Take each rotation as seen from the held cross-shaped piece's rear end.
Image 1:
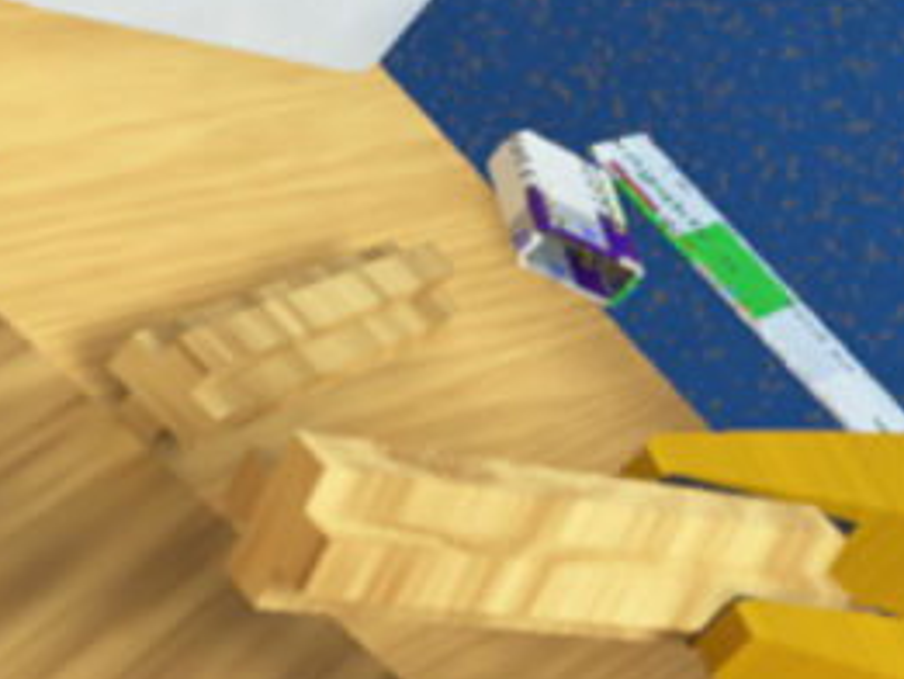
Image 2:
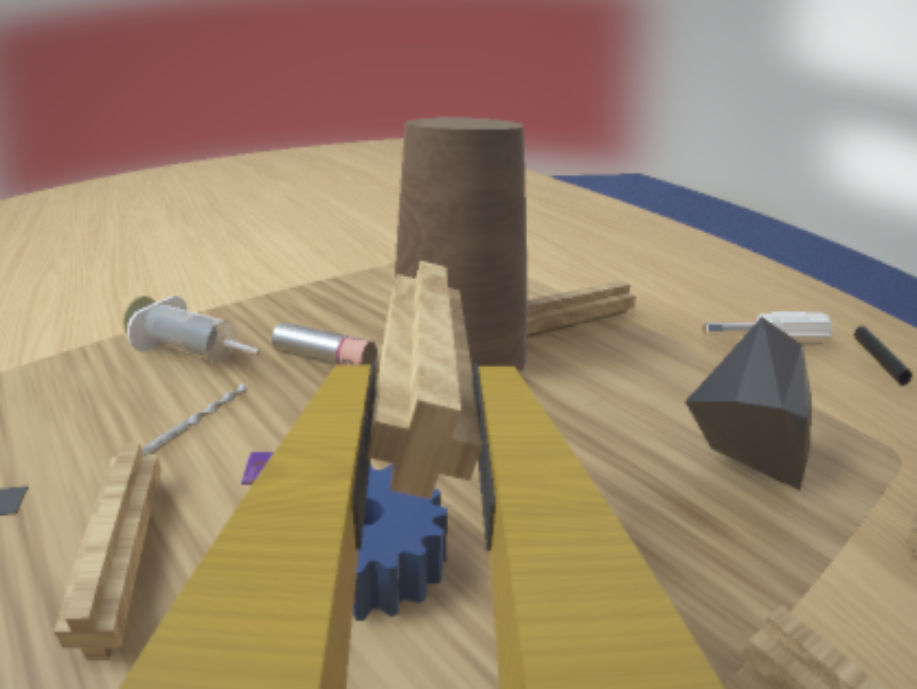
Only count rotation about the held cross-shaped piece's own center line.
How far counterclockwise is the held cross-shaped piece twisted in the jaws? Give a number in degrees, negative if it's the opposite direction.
-15
